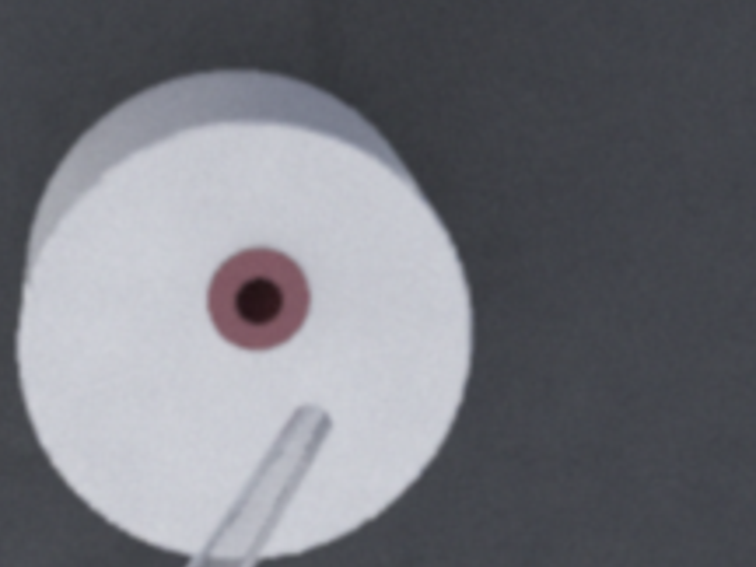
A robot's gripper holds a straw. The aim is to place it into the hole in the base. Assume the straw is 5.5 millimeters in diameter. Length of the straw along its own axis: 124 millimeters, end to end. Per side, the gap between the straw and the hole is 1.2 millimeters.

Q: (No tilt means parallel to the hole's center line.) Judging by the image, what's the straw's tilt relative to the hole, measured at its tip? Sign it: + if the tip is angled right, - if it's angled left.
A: 11.8°
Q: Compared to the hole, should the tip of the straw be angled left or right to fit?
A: Left.
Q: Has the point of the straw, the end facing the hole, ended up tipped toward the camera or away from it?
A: Away from it
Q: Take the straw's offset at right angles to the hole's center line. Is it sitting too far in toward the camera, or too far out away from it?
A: Too far in toward the camera
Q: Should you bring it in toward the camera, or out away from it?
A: Out away from it
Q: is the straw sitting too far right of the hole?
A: yes
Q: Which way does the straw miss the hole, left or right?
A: right
